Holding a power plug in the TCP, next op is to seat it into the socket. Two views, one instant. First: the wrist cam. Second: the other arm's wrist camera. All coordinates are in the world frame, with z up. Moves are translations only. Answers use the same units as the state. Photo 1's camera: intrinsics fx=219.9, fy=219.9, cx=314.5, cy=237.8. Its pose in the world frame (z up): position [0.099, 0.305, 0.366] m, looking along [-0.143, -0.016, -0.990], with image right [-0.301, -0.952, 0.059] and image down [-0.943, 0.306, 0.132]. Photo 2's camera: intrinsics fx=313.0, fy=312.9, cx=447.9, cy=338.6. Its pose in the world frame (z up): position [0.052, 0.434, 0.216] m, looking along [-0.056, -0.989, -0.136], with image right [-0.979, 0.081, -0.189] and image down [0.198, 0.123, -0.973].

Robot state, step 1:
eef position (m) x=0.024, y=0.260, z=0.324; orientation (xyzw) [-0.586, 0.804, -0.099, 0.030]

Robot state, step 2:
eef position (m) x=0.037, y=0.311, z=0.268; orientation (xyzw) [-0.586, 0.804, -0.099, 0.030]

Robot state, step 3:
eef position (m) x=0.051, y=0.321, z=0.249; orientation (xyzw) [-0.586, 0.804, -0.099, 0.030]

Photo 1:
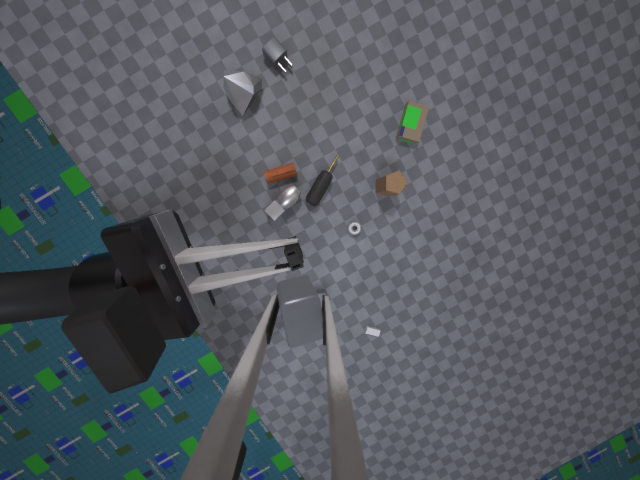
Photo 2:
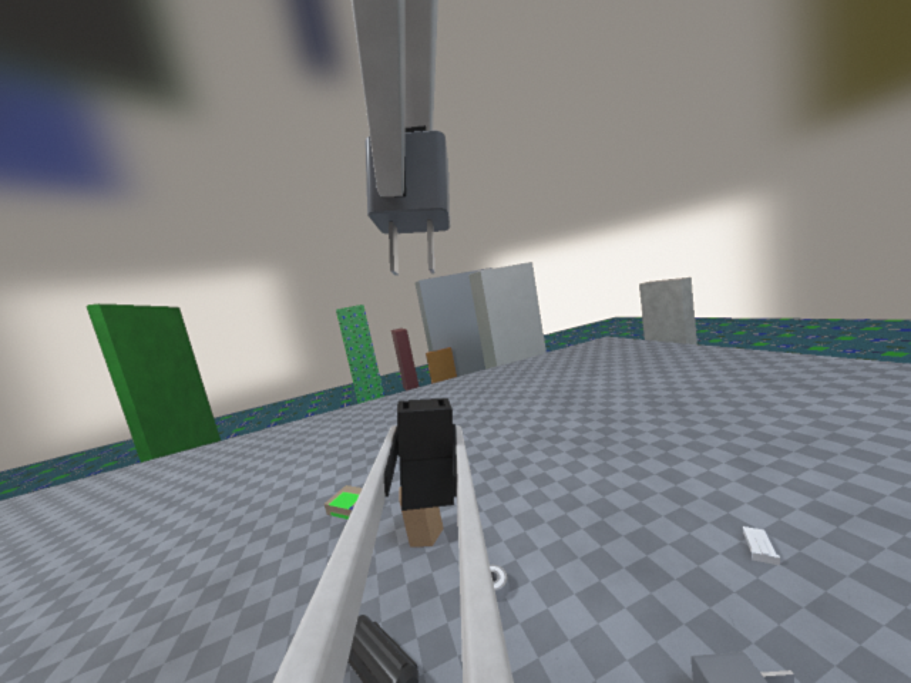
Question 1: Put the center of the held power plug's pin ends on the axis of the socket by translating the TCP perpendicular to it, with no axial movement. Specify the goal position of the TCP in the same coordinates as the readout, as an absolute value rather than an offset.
x=0.049, y=0.321, z=0.249
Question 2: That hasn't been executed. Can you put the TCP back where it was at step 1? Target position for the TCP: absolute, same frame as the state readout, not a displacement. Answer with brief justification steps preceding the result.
Now at x=0.051, y=0.321, z=0.249
Move by x=-0.027, y=-0.061, z=0.075
x: 0.051 - 0.027 = 0.024
y: 0.321 - 0.061 = 0.260
z: 0.249 + 0.075 = 0.324
Answer: x=0.024, y=0.260, z=0.324
